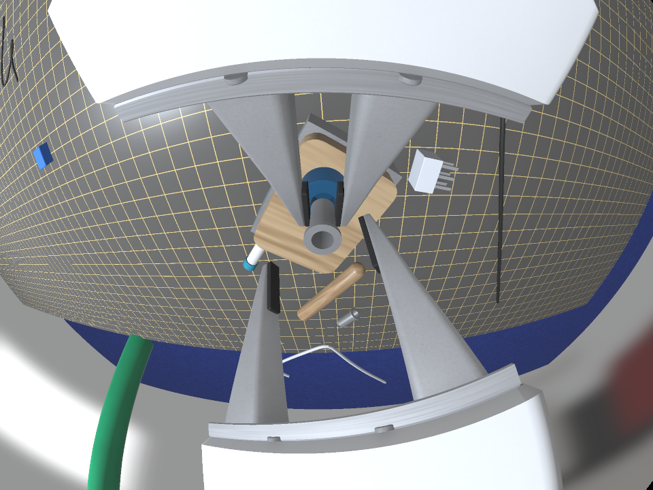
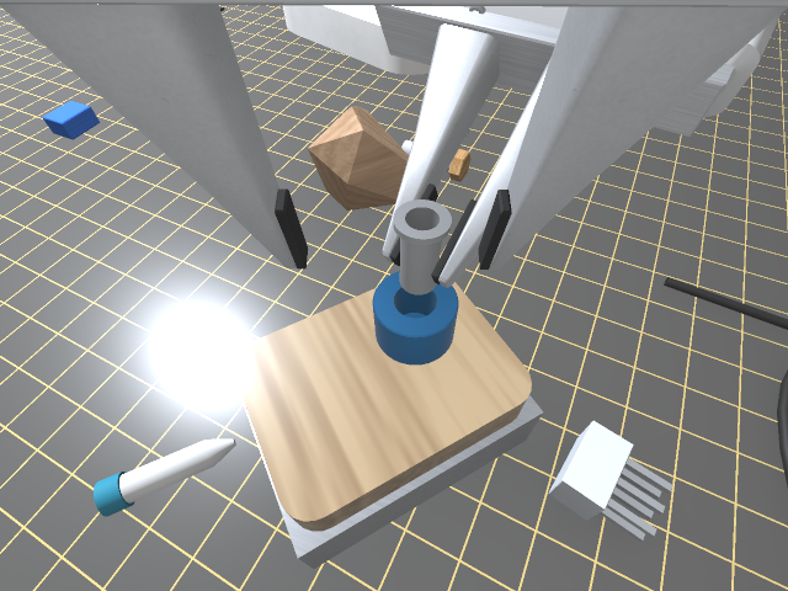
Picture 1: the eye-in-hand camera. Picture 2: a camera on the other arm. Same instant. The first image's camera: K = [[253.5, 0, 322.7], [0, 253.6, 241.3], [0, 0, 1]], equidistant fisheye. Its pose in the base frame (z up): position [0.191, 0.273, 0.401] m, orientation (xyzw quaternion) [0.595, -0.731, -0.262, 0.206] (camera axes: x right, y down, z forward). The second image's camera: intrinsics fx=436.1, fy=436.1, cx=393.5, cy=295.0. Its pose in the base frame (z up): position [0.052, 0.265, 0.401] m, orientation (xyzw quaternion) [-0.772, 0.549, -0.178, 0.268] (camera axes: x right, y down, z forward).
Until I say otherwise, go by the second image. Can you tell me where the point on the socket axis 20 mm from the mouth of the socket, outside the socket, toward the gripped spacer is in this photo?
(416, 255)

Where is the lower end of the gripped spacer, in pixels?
(418, 280)

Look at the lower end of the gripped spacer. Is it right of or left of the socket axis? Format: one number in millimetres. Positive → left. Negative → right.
-0.6

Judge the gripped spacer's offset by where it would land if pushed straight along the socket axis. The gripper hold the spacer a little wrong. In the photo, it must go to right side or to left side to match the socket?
Left side

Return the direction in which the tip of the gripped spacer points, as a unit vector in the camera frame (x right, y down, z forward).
[0.00, 0.62, 0.79]

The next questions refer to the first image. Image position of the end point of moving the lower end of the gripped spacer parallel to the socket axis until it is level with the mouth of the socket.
(322, 201)

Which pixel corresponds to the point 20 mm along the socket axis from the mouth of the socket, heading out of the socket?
(323, 228)

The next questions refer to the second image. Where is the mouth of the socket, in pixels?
(415, 300)

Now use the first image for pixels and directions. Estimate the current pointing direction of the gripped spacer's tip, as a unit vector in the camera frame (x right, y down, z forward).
[0.00, -0.61, 0.79]

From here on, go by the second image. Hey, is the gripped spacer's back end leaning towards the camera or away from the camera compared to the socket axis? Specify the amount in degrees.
Away, 1°

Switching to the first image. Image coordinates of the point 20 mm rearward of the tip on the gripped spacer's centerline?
(322, 234)

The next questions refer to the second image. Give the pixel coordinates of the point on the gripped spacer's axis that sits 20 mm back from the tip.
(421, 230)

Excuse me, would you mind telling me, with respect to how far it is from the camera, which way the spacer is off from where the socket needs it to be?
Too far from the camera

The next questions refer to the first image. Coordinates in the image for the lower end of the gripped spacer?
(322, 208)

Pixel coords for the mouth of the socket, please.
(323, 204)

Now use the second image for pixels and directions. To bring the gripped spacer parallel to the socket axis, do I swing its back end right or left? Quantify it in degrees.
Left, 1°

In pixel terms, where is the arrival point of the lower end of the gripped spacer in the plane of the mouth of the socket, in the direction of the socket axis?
(417, 295)
